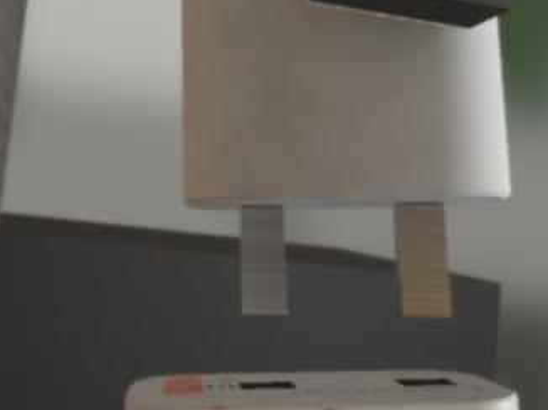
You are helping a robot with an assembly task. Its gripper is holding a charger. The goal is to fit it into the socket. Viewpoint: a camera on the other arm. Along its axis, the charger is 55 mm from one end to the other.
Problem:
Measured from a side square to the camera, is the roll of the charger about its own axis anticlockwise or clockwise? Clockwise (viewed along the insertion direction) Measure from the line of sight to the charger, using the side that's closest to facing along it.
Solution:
Anticlockwise
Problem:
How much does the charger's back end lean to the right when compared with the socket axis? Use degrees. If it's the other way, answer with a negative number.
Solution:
1
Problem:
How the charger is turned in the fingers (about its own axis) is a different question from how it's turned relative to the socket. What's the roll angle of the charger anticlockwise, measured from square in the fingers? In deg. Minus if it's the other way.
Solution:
-22
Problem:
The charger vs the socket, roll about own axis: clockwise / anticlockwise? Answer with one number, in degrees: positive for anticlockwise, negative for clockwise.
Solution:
-8
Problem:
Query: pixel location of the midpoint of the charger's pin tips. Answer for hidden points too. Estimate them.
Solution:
[343, 316]
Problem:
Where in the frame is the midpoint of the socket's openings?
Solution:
[345, 383]
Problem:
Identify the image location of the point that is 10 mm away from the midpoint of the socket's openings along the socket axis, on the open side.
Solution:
[341, 310]
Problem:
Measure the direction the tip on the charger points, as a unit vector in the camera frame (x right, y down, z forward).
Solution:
[0.01, 0.99, -0.14]
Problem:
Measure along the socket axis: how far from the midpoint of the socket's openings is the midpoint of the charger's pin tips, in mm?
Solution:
9.2 mm
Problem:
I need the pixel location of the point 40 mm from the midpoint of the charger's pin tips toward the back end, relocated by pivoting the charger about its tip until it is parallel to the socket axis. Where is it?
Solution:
[327, 43]
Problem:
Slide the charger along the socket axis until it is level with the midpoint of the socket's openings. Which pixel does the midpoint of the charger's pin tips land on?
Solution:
[347, 383]
